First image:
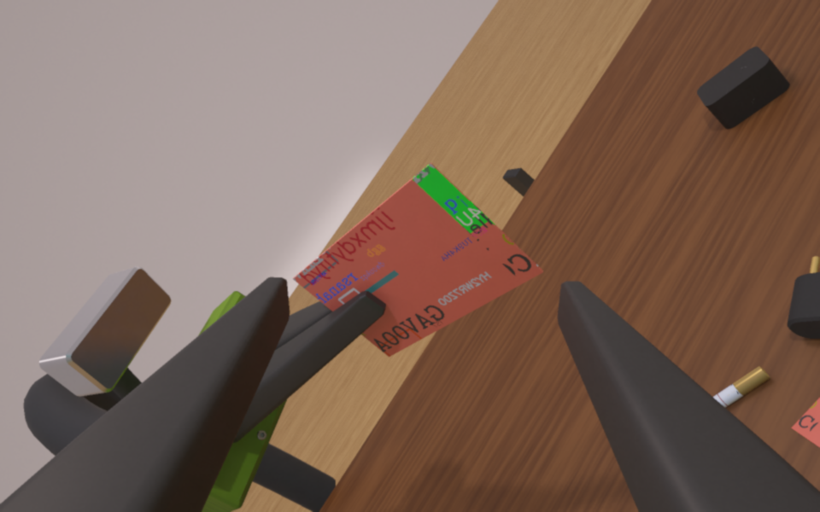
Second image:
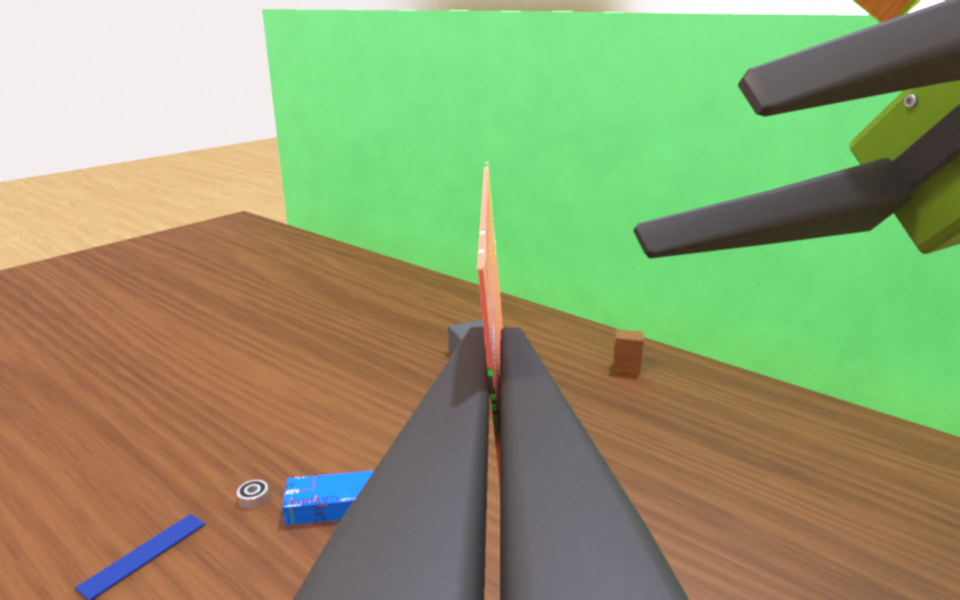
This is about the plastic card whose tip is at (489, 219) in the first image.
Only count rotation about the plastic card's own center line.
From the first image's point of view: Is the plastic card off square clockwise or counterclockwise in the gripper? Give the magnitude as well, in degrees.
5° clockwise
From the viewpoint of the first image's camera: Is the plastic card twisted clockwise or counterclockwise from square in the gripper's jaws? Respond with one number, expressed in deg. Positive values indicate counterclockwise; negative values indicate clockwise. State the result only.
-5
